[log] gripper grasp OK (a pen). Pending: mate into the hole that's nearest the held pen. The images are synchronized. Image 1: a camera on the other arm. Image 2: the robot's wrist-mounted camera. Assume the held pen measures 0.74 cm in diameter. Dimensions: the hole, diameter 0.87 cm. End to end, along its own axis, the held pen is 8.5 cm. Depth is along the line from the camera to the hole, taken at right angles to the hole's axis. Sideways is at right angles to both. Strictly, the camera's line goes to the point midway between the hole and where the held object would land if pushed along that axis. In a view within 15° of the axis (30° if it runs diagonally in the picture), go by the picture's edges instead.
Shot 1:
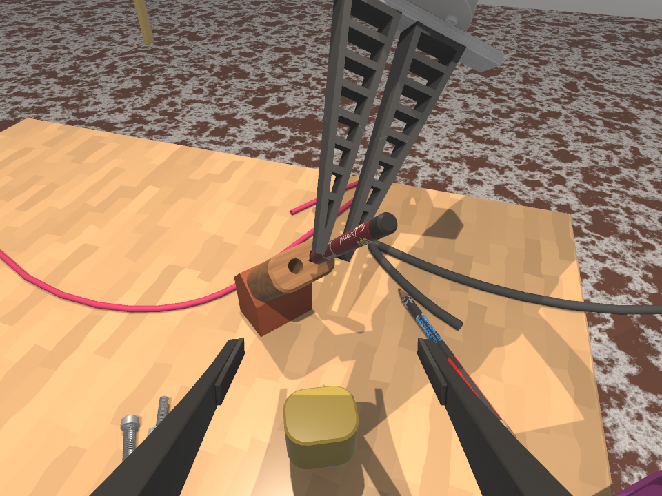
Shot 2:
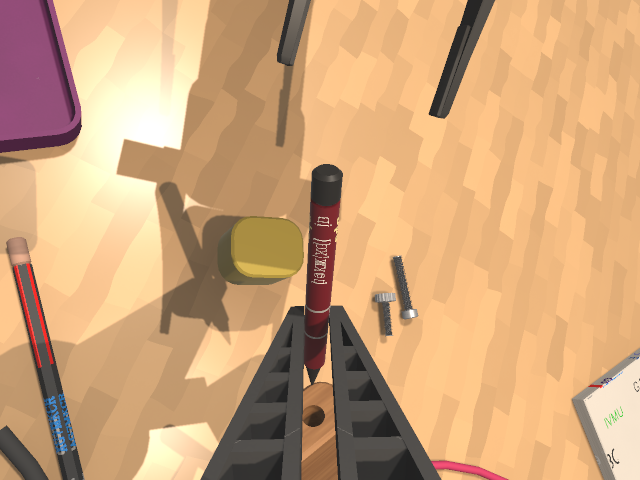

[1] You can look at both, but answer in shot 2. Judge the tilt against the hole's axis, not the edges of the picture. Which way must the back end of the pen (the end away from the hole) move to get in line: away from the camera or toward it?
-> Toward it
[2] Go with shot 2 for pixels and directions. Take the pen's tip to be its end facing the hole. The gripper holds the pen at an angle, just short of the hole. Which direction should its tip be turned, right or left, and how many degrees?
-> Right, 4 degrees
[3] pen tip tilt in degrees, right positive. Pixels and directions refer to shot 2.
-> -4
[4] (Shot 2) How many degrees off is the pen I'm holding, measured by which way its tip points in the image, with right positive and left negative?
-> -4°
